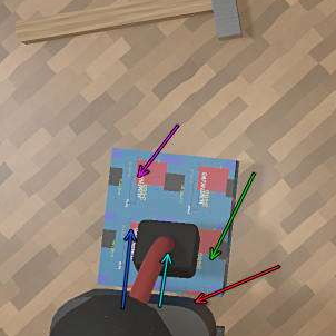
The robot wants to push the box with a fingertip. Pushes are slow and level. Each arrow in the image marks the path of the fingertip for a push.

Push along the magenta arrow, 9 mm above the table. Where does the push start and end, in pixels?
From (177, 125) to (139, 175)

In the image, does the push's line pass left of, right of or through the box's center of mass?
Left of it

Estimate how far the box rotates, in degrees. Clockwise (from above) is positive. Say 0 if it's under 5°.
-17
